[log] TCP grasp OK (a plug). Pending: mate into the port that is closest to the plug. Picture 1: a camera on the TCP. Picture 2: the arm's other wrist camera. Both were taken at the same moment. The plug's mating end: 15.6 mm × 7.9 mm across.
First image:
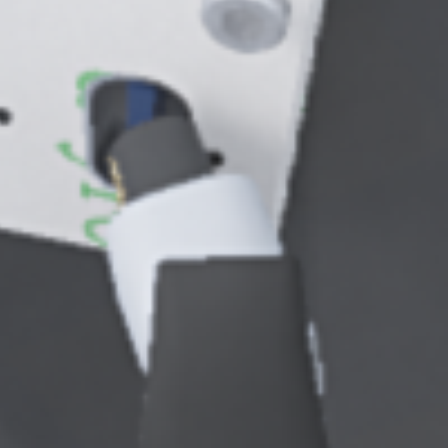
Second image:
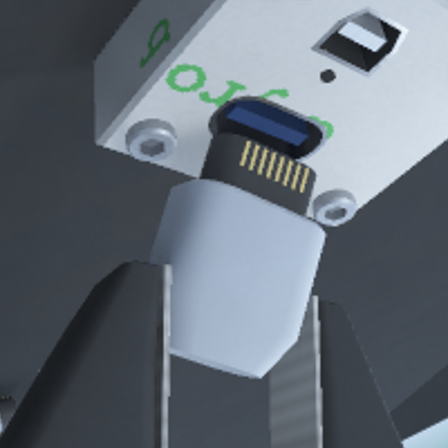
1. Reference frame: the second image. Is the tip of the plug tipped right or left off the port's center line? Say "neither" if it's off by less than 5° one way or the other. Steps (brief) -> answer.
Tip at [264, 156]
20 mm back along its center line: [224, 295]
If it were straight, that would be at [286, 280]
The difference has a component of 65.5 px left
At about 7.86 px/mm, that's 65.5 / 7.86 = 8.3 mm
Its tail end leans asin(8.3 / 20) = 25° that way, so its tip points right
Final answer: right

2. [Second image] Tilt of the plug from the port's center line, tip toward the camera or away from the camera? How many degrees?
toward, 18°

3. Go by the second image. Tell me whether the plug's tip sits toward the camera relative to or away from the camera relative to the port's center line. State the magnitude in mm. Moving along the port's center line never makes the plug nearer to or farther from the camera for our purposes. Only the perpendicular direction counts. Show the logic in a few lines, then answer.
The second image: tip at [264, 156], port at [269, 131]
The first image: tip at [156, 165], port at [137, 141]
Let g be the gap along the axis, d the offset away from the second image's camera, and s the offset to the right in the second image
s ≈ -1.2 mm
In the second image it looks 3.3 mm out along the axis: 0.76 g + 0.65 d = 3.3
In the first image it looks 1.6 mm out along the axis: 0.8 g - 0.48 d - 0.37 s = 1.6
Solving: g = 2.6 mm, d = 2.0 mm
Final answer: away, 2.0 mm

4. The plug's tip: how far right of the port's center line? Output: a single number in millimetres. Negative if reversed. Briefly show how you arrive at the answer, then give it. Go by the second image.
Tip at [264, 156], port at [269, 131]
Gap along the axis ≈ 2.7 mm
Pushed straight in, it lands at [262, 141]
Its miss has a component of 8.5 px left
Scale that way ≈ 7.3 px/mm
Offset = 8.5 / 7.3 = 1.2 mm
Final answer: -1.2

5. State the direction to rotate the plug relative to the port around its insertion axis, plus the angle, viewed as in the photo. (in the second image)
clockwise, 5°

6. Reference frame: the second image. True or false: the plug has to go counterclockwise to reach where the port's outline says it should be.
False.
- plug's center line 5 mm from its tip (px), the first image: [173, 213]
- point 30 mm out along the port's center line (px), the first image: [57, 435]
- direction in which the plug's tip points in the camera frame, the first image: [-0.33, -0.90, 0.28]
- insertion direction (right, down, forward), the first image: [0.18, -0.89, 0.43]
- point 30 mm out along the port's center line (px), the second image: [303, 323]
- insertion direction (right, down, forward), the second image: [-0.11, -0.87, 0.49]
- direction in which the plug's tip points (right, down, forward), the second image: [0.27, -0.95, 0.14]
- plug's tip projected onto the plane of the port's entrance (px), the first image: [162, 142]
